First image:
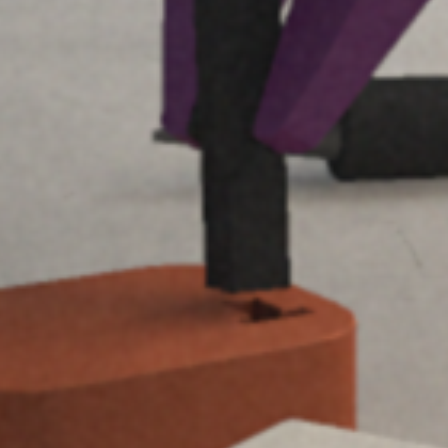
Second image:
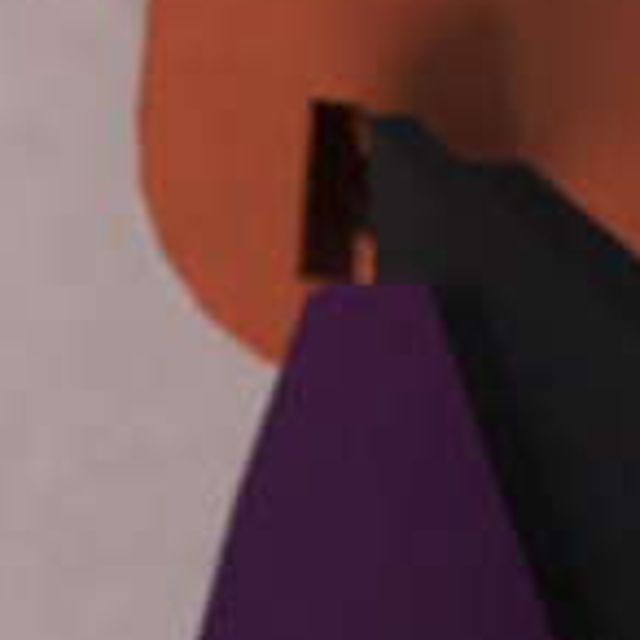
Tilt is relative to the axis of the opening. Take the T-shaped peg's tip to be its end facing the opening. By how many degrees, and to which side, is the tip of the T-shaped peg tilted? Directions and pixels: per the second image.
9° to the left
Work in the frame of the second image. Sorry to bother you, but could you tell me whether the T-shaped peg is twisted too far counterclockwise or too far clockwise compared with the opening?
Counterclockwise
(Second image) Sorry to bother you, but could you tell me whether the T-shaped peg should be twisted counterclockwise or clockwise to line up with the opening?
Clockwise
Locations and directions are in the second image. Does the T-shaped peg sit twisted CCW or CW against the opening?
It sits twisted 7° CCW.
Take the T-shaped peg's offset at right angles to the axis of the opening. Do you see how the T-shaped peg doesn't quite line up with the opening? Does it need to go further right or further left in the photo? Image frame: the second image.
It needs to go further left.
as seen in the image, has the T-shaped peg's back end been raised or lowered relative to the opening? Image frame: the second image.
it's been lowered.
